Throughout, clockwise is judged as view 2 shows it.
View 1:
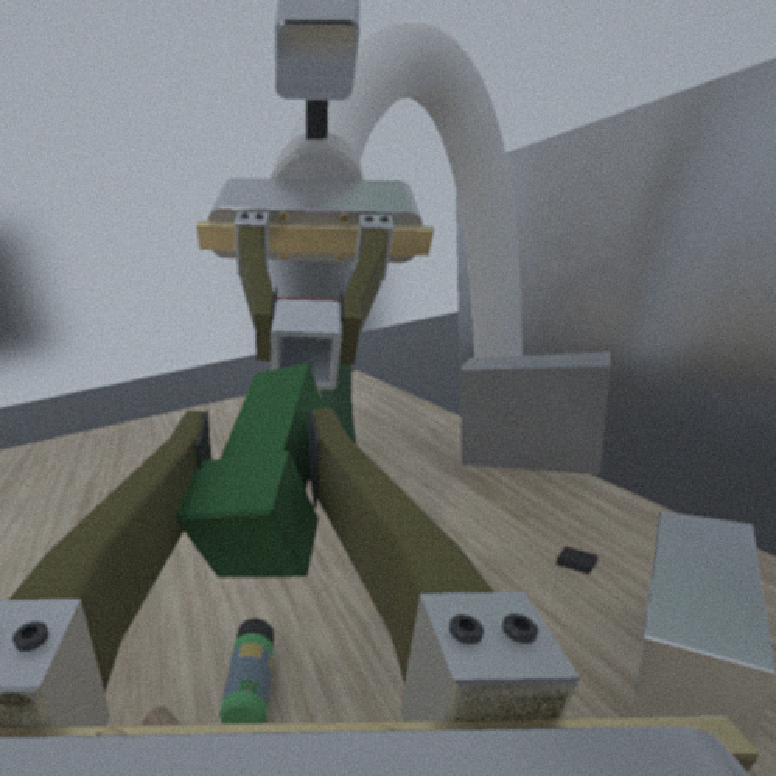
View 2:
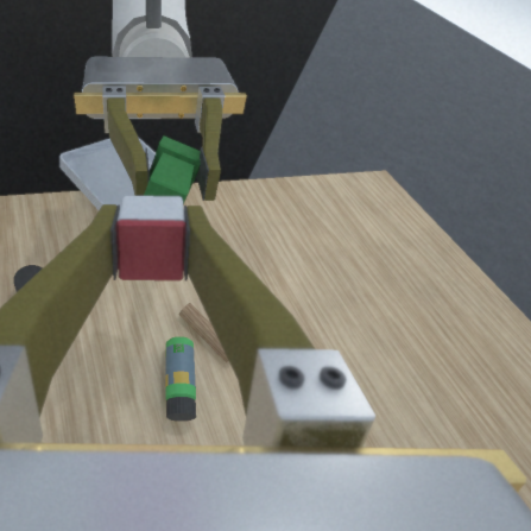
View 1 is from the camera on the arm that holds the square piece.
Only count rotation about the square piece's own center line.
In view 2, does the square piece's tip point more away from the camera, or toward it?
Toward
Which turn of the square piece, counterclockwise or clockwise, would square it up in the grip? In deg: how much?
20.0° counterclockwise
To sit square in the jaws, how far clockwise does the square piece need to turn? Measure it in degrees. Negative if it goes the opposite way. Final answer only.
-20.0
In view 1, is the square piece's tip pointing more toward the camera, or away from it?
Away
